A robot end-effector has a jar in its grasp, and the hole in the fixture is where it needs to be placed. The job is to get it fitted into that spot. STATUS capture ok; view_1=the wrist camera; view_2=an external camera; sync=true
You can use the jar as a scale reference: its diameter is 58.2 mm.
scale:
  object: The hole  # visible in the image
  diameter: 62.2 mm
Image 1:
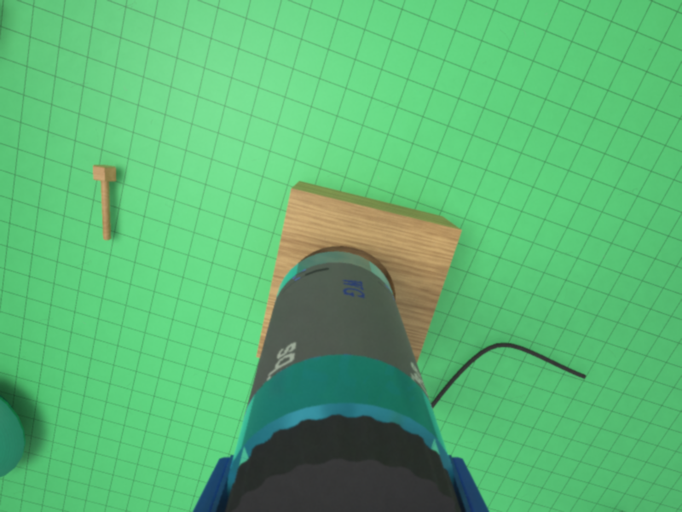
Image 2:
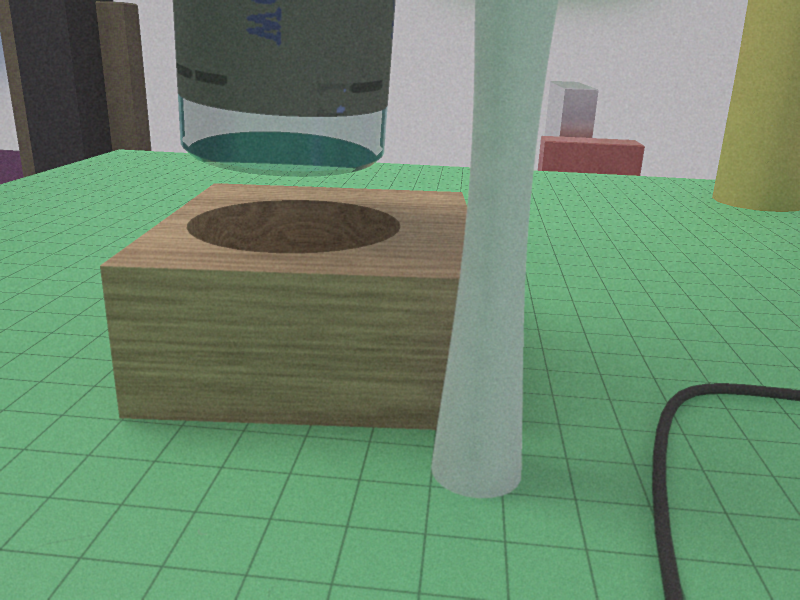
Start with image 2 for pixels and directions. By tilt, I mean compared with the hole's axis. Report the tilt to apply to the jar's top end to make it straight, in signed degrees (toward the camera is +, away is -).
-5°
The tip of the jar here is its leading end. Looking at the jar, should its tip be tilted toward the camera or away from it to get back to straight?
toward
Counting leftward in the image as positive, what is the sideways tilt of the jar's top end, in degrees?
-2°
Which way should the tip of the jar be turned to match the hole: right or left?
Right
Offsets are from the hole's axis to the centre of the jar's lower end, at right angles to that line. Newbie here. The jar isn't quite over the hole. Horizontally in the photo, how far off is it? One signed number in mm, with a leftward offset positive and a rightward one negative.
+2.8 mm
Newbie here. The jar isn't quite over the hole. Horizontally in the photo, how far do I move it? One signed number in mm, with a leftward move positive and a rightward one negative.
-2.8 mm
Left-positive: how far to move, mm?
-2.8 mm
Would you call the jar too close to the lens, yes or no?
No
